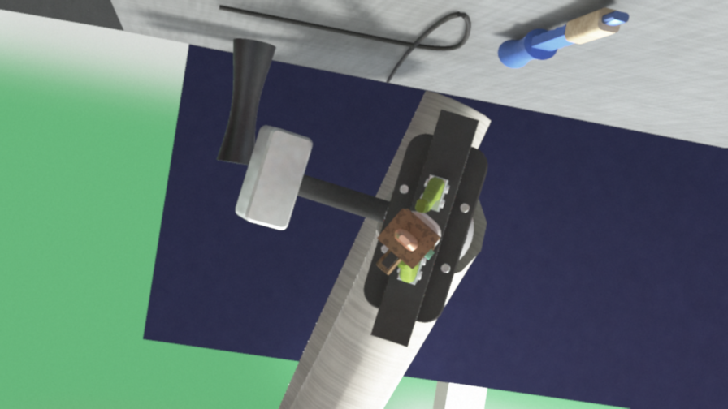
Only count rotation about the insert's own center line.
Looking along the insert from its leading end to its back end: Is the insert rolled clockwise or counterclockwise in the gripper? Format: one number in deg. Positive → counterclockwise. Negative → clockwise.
-24

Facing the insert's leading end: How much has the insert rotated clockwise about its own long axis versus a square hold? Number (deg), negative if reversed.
24

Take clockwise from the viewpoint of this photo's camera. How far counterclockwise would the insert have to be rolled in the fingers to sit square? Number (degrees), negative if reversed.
24
